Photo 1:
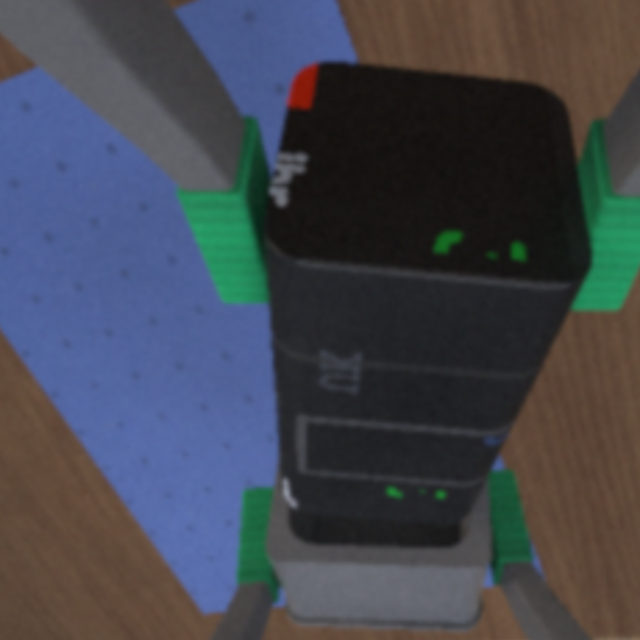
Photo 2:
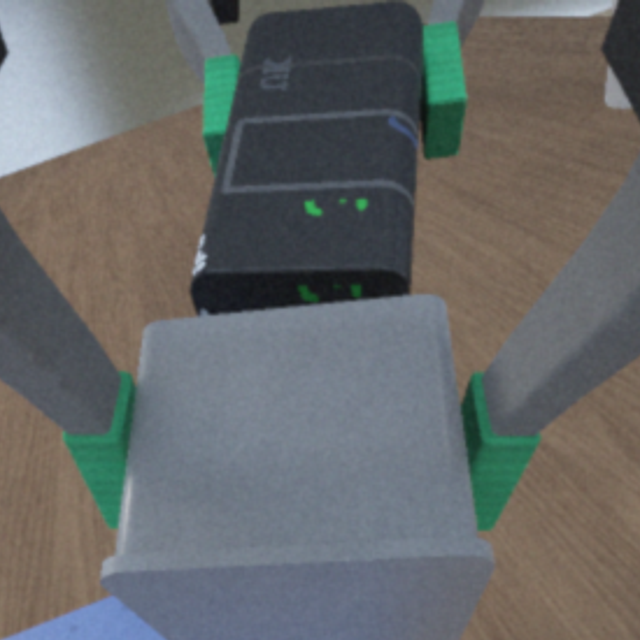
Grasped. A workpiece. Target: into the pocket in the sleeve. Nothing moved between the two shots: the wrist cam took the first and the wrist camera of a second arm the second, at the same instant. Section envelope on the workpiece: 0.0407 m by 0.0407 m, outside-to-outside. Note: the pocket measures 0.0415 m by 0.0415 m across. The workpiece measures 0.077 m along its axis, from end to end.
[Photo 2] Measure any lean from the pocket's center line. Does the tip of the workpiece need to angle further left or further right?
Further right
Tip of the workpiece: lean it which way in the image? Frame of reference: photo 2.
Right
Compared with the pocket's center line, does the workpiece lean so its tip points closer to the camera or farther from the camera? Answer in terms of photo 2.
Farther
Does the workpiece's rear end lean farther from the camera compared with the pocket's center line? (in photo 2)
No
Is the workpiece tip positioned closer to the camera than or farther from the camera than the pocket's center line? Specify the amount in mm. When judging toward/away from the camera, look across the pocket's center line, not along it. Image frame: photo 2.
0.0 mm
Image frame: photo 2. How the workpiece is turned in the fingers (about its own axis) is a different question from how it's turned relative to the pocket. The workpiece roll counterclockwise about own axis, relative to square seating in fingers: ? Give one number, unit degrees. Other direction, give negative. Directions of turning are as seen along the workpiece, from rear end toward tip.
-0.1
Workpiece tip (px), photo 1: x=381, y=431
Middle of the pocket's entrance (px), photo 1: x=382, y=460
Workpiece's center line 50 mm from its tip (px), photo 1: x=408, y=287
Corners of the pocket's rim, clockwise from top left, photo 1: x=304, y=385, x=468, y=388, x=473, y=549, x=283, y=543
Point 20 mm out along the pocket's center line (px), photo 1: x=379, y=417
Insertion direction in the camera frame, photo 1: [0.02, 0.60, 0.80]
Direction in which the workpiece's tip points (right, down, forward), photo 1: [-0.09, 0.58, 0.81]
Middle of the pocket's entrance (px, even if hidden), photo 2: x=304, y=405
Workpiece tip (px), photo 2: x=305, y=349
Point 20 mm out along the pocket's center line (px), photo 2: x=303, y=327
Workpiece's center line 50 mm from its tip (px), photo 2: x=327, y=179
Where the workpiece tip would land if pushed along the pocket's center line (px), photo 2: x=306, y=405
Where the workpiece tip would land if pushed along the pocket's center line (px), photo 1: x=383, y=460
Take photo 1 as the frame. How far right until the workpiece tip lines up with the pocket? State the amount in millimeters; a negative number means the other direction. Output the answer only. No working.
-0.3
